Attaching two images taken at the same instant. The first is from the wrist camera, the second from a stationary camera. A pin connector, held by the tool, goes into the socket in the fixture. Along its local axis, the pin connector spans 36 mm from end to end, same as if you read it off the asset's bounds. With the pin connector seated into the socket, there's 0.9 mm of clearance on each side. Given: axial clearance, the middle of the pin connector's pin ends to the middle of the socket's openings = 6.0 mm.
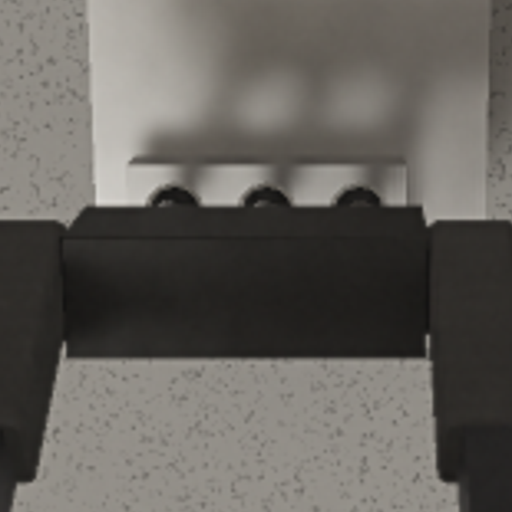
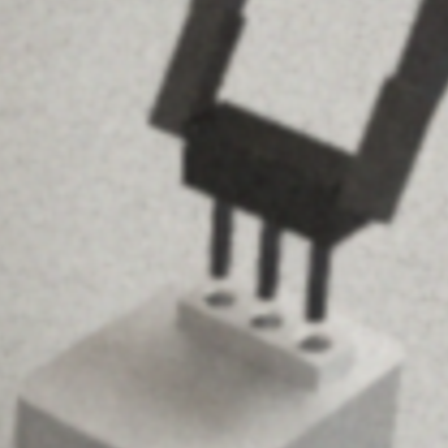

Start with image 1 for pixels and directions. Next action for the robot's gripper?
It's lined up and straight, so push it straight in.
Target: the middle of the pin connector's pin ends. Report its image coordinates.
(264, 219)
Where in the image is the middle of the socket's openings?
(266, 212)
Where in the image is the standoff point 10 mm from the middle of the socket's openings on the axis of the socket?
(262, 230)
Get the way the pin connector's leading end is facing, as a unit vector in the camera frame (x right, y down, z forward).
[0.00, -0.23, 0.97]
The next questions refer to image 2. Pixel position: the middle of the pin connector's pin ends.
(266, 295)
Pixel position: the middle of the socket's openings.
(266, 319)
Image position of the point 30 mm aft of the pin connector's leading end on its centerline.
(276, 166)
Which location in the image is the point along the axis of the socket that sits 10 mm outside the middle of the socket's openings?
(269, 278)
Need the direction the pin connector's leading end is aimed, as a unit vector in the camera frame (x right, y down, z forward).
[-0.02, 0.84, 0.55]
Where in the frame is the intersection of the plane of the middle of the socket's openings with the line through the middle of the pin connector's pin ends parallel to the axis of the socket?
(264, 320)
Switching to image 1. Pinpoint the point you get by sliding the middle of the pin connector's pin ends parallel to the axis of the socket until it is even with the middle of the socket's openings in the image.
(267, 208)
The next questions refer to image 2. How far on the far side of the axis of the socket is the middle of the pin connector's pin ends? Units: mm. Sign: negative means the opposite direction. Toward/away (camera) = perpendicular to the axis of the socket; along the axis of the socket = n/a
-0.3
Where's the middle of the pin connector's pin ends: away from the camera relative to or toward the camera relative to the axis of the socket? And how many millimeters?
toward, 0.3 mm
